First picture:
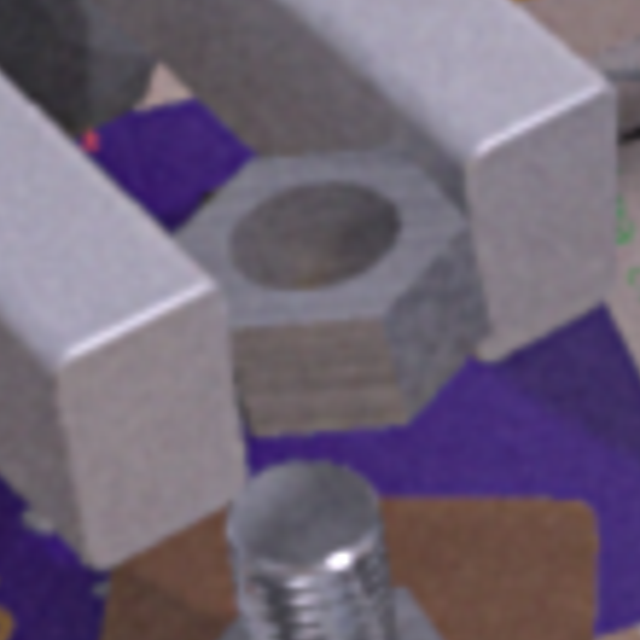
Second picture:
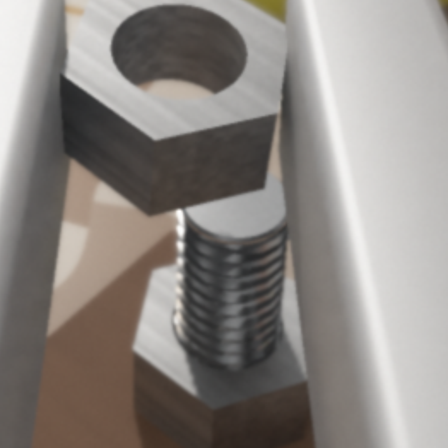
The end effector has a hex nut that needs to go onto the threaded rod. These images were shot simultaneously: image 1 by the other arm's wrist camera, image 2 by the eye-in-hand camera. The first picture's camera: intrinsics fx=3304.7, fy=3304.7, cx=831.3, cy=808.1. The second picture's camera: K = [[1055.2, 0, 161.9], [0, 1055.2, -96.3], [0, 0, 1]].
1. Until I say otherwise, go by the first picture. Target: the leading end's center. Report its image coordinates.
(343, 346)
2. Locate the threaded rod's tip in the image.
(302, 513)
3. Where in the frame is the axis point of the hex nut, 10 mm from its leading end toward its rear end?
(314, 237)
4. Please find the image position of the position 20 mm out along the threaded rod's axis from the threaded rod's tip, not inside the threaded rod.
(273, 315)
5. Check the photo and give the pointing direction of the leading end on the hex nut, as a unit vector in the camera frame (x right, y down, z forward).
[0.10, 0.67, 0.74]
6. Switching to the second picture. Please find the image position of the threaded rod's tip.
(235, 197)
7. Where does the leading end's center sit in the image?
(171, 126)
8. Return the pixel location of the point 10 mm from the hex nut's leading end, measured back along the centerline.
(179, 50)
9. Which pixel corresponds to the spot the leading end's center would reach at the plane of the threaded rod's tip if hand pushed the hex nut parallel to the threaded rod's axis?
(170, 213)
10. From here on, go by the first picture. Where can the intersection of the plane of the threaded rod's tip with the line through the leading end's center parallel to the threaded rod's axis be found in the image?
(357, 455)
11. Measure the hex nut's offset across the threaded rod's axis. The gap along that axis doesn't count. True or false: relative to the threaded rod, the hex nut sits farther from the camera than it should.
True
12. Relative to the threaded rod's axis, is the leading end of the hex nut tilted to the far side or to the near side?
near side
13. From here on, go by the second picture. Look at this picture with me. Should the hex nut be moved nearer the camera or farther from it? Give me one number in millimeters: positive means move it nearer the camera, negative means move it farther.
-3 mm
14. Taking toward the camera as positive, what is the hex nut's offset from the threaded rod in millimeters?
3 mm
